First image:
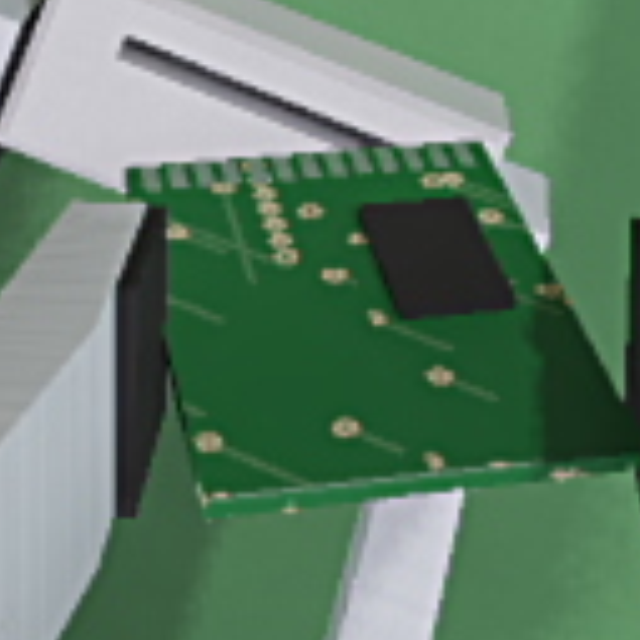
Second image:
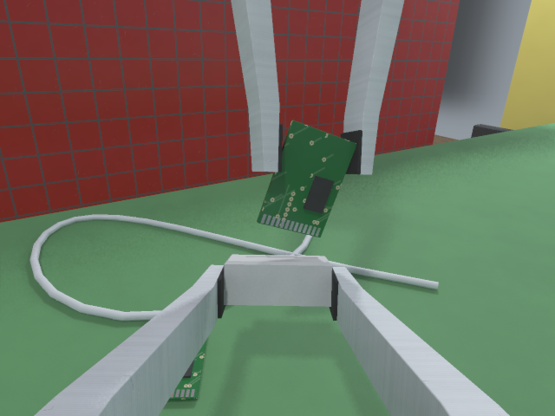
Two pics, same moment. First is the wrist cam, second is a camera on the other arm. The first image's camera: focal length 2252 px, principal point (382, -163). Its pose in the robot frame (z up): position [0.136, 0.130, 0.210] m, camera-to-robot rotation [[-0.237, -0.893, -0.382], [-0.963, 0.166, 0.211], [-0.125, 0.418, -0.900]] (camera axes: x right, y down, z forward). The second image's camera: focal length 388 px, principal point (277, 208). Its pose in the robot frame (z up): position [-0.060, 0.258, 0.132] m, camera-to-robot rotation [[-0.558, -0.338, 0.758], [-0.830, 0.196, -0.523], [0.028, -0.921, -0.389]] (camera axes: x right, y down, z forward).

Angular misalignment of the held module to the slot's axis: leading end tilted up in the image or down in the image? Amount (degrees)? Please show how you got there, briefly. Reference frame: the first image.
Leading end at (304, 160)
30 mm back along its center line: (394, 390)
If it were straight, that would be at (284, 274)
The difference has a component of 126.1 px down in the image
At about 15.39 px/mm, that's 126.1 / 15.39 = 8.2 mm
Its back end leans asin(8.2 / 30) = 16° that way, so its leading end points up in the image
Final answer: up, 16°
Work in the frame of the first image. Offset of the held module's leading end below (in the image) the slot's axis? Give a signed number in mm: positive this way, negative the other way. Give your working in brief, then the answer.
Leading end at (304, 160), slot at (282, 111)
Gap along the axis ≈ 10.7 mm
Pushed straight in, it lands at (310, 129)
Its miss has a component of 17.6 px down in the image
Scale that way ≈ 12.21 px/mm
Offset = 17.6 / 12.21 = 1.4 mm
Final answer: 1.4
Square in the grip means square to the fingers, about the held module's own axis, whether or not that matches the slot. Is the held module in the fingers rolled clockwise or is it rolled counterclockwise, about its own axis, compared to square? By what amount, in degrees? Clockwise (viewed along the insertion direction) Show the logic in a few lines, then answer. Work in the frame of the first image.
Across its leading end, its midline runs from (123, 174) to (479, 146)
Square in the fingers, that would run from (123, 178) to (479, 143)
So it's rolled about 1° clockwise
Final answer: clockwise, 1°
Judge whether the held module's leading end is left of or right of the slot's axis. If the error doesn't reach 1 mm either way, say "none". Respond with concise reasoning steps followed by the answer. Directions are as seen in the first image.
Leading end at (304, 160), slot at (282, 111)
Gap along the axis ≈ 10.7 mm
Pushed straight in, it lands at (310, 129)
Its miss has a component of 28.2 px right
Scale that way ≈ 12.32 px/mm
Offset = 28.2 / 12.32 = 2.3 mm
Final answer: right
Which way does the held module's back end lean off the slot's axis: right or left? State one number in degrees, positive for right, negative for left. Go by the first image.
13
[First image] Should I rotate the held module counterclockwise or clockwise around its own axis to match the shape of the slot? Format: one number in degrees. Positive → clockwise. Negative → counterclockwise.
22
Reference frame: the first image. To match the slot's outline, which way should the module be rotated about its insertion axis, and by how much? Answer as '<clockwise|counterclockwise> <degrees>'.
clockwise 22
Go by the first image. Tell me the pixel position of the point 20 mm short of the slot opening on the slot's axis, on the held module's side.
(267, 171)
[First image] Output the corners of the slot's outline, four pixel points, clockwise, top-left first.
(125, 33), (448, 164), (438, 188), (115, 58)
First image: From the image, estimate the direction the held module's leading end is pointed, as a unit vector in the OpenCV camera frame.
[-0.22, -0.36, 0.90]
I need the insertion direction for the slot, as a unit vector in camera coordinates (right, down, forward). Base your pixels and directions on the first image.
[0.01, -0.10, 1.00]
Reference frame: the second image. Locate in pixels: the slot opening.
(282, 256)
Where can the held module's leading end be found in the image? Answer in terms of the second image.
(289, 230)
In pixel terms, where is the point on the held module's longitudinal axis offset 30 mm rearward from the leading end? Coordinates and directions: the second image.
(316, 157)
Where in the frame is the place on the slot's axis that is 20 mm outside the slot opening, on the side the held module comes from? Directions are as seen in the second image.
(282, 205)
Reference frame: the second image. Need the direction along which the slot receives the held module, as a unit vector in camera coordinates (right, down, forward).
[-0.02, 1.00, 0.04]
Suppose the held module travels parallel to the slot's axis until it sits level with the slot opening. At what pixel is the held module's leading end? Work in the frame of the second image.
(288, 257)
